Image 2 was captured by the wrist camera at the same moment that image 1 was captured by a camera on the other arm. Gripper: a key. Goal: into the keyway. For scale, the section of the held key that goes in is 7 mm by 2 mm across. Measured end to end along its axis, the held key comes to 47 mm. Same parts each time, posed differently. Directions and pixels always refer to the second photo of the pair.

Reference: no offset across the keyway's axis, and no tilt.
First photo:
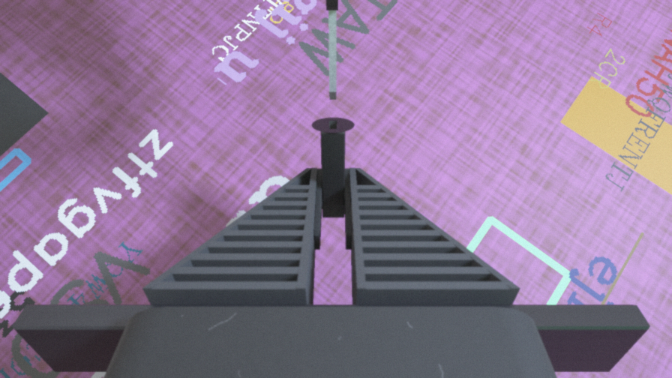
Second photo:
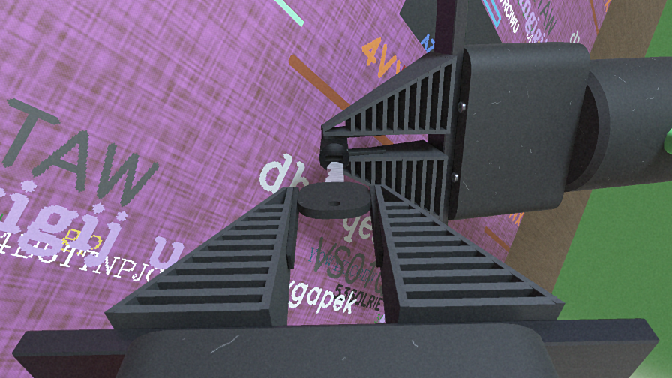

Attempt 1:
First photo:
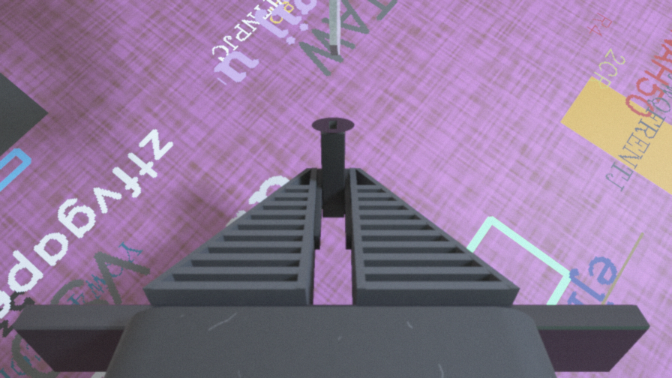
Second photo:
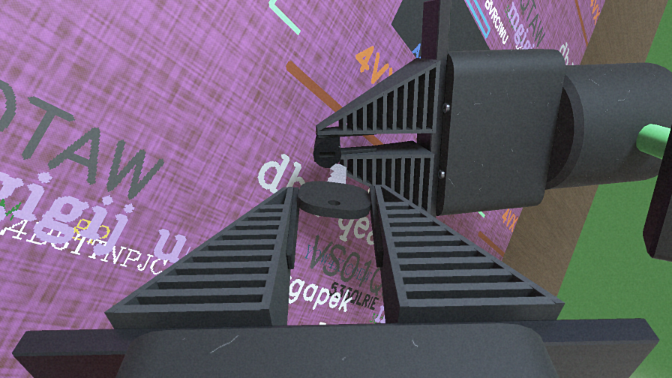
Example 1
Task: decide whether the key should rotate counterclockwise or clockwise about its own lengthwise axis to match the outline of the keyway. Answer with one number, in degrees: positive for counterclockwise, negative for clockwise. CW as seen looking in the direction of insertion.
8

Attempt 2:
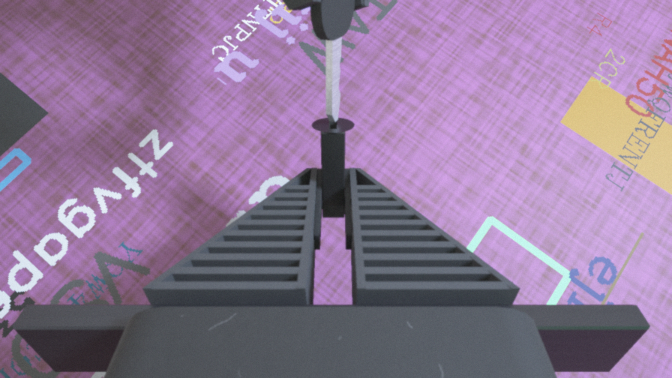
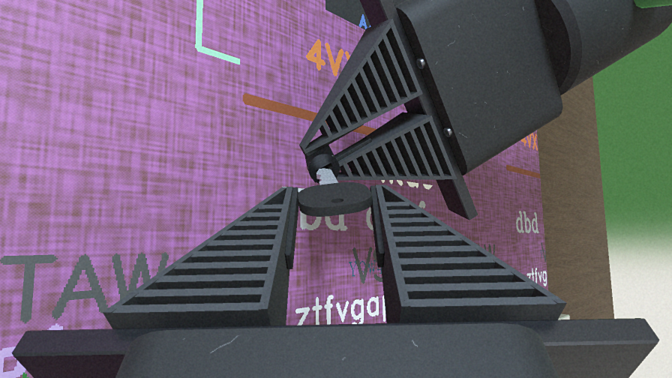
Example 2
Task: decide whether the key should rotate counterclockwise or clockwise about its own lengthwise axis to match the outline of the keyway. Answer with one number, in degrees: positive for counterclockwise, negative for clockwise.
22

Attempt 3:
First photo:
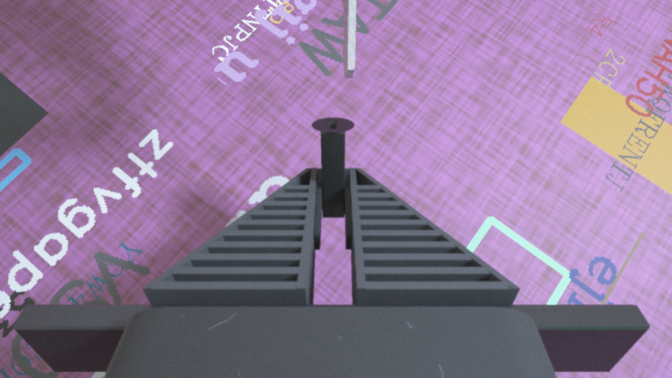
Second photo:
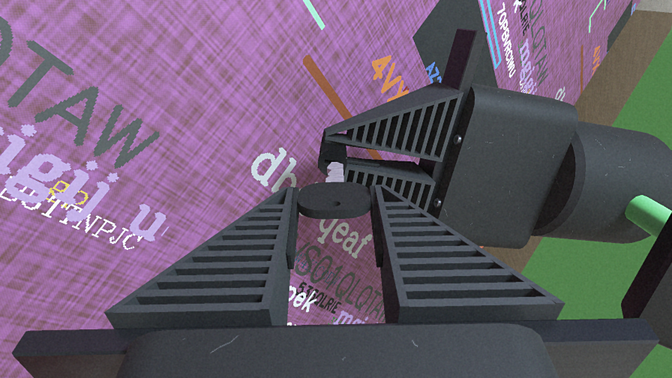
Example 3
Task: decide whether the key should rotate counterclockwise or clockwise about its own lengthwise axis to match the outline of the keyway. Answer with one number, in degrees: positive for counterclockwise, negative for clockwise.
-12
